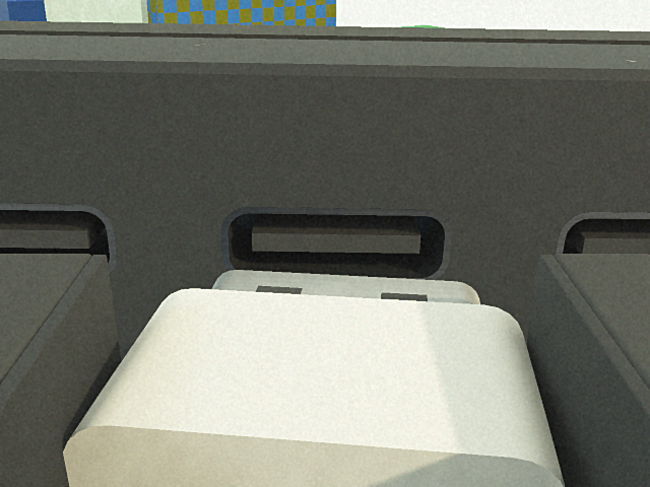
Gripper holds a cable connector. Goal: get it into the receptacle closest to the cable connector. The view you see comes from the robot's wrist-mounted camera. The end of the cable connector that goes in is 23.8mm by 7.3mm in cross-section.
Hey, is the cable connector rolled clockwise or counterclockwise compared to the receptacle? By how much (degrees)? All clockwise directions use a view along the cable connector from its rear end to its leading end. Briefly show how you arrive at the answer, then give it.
Across its leading end, its midline runs from [215, 302] to [478, 318]
Matched to the receptacle, that would run from [215, 301] to [478, 320]
So it's rolled about 1° counterclockwise
Answer: Counterclockwise, 1°
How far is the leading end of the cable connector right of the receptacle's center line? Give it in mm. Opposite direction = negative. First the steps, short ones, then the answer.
Leading end at [344, 310], receptacle at [336, 246]
Gap along the axis ≈ 16.1 mm
Pushed straight in, it lands at [340, 239]
Its miss has a component of 4.3 px right
Scale that way ≈ 8.93 px/mm
Offset = 4.3 / 8.93 = 0.5 mm
Answer: 0.5
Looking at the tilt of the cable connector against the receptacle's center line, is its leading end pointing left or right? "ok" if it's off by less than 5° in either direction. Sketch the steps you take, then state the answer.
Leading end at [344, 310]
20 mm back along its center line: [316, 463]
If it were straight, that would be at [353, 465]
The difference has a component of 36.6 px left
At about 15.59 px/mm, that's 36.6 / 15.59 = 2.3 mm
Its rear end leans asin(2.3 / 20) = 7° that way, so its leading end points right
Answer: Right
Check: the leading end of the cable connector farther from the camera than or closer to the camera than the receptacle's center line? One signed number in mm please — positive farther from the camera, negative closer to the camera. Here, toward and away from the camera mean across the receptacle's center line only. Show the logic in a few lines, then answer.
Leading end at [344, 310], receptacle at [336, 246]
Gap along the axis ≈ 16.1 mm
Pushed straight in, it lands at [340, 239]
Its miss has a component of 7.1 px closer to the camera
Scale that way ≈ 8.14 px/mm
Offset = 7.1 / 8.14 = 0.9 mm
Answer: -0.9
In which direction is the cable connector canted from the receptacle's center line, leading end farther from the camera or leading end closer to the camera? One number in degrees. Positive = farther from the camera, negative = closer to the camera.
1
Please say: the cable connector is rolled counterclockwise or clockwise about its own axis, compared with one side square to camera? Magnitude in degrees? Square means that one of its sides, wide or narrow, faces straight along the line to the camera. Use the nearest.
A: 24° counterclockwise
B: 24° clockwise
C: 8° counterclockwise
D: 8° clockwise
C
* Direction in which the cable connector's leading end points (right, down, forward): [0.12, -0.40, 0.91]
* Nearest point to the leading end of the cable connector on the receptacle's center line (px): [339, 319]
